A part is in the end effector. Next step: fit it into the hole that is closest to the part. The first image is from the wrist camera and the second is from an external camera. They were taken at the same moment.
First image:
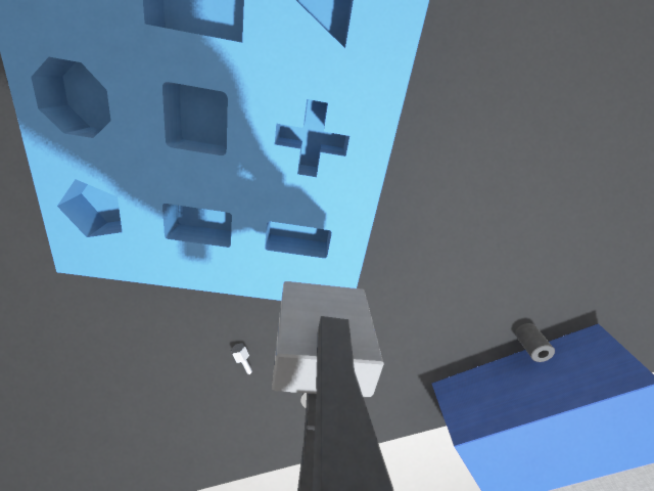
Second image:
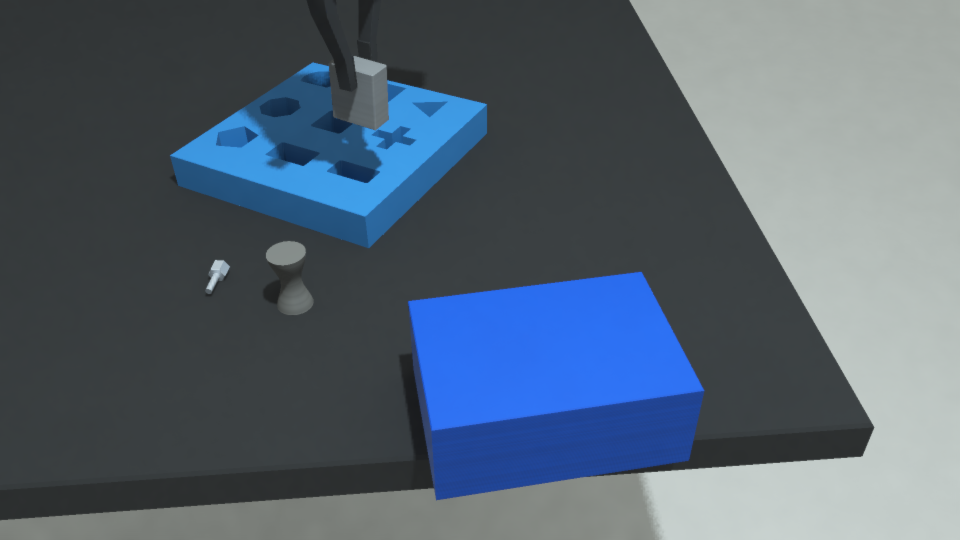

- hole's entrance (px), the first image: [297, 240]
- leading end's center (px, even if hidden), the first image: [321, 300]
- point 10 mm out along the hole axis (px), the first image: [296, 248]
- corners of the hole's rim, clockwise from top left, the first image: [266, 221], [332, 230], [326, 258], [264, 250]
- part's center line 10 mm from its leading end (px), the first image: [322, 314]
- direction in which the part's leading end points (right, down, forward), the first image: [-0.06, -0.47, 0.88]
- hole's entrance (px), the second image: [353, 171]
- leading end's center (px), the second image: [361, 118]
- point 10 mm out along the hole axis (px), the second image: [352, 160]
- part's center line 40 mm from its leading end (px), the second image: [357, 67]
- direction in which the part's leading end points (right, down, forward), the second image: [-0.03, 0.77, 0.64]
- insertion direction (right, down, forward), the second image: [0.01, 0.78, 0.63]
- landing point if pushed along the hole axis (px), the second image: [367, 178]
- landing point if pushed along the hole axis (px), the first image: [322, 248]
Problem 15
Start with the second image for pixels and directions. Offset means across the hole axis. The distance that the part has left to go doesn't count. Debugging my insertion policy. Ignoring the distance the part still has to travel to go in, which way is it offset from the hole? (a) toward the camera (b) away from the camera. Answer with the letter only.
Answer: a
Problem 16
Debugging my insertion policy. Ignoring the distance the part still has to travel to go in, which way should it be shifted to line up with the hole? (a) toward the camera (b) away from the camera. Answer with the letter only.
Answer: b
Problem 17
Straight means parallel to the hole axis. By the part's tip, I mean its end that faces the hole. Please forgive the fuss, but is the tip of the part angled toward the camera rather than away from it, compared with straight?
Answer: No
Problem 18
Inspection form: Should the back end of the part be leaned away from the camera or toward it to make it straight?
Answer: The back end should be leaned 2° away from the camera.
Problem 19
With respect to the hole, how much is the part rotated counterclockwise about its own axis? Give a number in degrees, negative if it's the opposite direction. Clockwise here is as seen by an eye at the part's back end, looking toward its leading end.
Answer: 0
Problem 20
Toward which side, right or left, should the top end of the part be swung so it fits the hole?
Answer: left
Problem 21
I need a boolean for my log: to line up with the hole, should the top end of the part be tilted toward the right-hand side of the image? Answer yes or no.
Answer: no
